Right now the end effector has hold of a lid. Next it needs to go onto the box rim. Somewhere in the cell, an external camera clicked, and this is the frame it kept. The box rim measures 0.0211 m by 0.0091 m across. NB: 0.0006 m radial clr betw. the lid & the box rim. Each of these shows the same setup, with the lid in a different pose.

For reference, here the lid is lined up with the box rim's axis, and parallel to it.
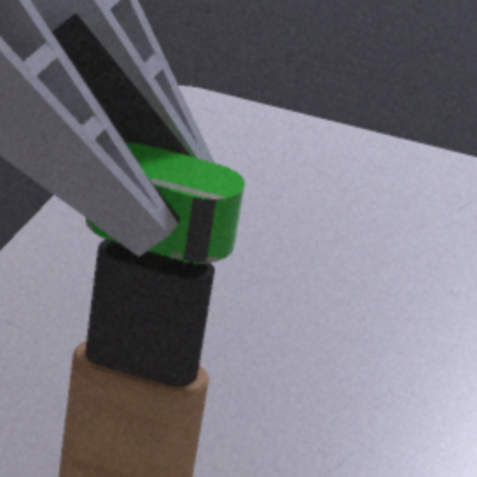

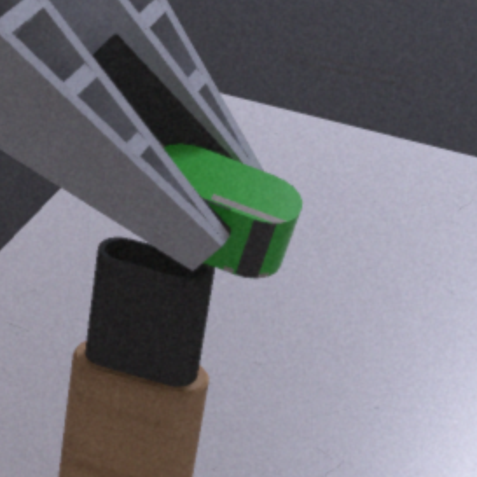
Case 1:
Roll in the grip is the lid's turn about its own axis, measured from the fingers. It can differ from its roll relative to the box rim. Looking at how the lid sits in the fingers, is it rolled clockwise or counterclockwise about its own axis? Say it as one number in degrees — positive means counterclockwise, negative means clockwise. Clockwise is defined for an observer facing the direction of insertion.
3.9
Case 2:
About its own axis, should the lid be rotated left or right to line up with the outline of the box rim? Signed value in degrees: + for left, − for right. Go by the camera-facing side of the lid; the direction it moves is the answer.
3.3
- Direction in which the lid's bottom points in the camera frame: [-0.21, 0.72, 0.67]
